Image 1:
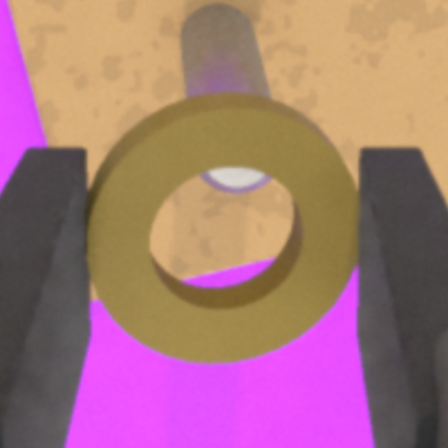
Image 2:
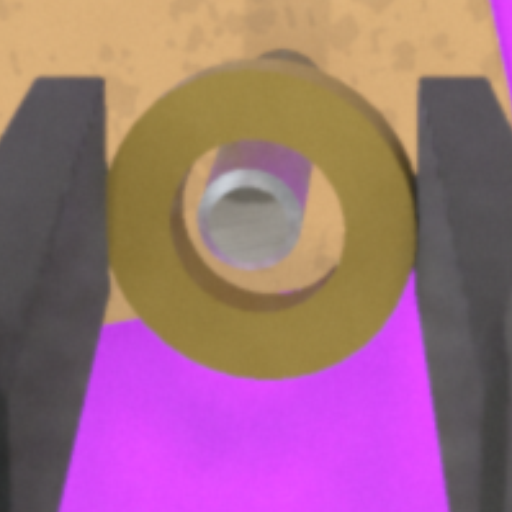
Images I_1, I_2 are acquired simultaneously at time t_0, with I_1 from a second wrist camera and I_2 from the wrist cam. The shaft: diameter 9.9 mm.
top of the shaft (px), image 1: (238, 153)
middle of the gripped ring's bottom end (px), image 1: (219, 218)
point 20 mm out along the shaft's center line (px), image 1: (252, 229)
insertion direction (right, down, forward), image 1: [-0.07, -0.24, 0.97]
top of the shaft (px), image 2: (248, 224)
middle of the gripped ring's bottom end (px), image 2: (267, 210)
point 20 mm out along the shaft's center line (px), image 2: (224, 314)
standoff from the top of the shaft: 7.2 mm
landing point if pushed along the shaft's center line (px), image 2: (273, 182)
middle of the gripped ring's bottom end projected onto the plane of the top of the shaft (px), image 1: (215, 191)

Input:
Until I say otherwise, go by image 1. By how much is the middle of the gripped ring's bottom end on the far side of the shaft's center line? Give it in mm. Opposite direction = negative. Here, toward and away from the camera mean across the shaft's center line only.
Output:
+3.8

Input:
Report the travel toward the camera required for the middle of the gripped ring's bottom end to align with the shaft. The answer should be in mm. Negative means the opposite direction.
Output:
+3.8

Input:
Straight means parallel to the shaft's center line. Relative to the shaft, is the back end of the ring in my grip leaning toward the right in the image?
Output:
Yes

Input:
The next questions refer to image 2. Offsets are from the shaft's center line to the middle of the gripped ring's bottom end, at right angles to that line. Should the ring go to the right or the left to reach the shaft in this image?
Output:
The left
